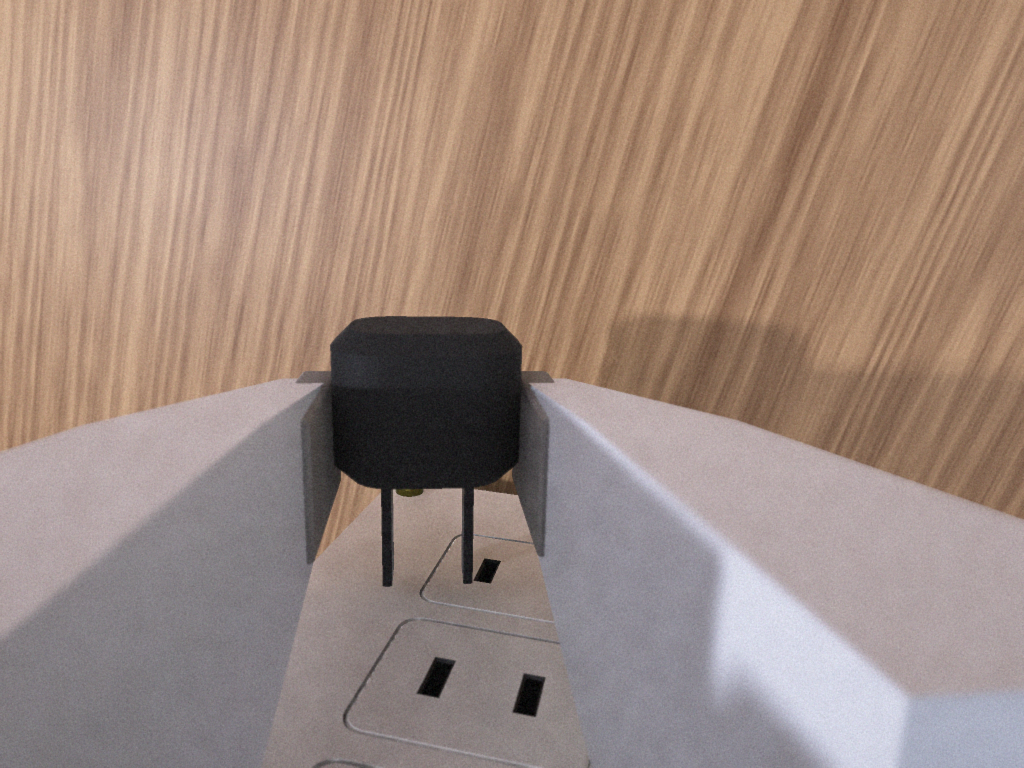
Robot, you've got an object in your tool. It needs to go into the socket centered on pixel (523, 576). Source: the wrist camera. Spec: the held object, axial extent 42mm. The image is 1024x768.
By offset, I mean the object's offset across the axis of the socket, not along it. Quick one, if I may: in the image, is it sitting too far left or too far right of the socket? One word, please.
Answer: left
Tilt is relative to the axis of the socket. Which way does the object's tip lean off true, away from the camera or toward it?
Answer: Toward
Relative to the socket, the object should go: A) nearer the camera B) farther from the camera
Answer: B
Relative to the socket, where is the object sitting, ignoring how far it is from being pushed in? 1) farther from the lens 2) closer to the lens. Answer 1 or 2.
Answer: 2
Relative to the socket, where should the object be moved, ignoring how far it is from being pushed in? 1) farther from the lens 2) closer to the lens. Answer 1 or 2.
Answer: 1
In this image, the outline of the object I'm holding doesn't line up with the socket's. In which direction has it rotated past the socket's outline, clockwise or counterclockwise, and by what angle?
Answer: Counterclockwise, 18°.
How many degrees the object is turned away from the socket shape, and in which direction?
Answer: 18° counterclockwise
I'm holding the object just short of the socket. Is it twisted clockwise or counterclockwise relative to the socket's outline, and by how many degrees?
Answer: Counterclockwise, 18 degrees.
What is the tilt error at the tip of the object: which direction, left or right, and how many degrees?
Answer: Right, 2°
